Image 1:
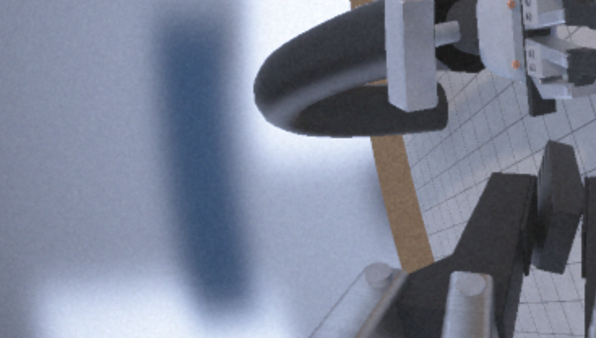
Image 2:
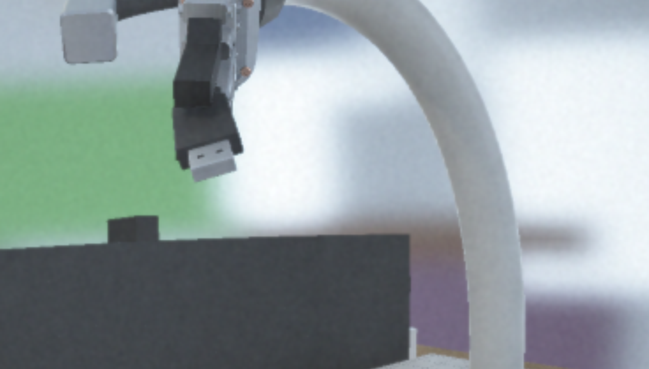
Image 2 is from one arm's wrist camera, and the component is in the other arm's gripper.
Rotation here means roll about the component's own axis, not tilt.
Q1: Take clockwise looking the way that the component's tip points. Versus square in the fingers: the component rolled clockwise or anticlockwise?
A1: Clockwise
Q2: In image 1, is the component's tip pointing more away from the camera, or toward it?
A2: Away
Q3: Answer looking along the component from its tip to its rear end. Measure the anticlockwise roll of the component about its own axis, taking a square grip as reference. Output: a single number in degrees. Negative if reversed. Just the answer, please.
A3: 15
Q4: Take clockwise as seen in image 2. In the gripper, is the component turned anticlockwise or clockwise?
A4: Anticlockwise
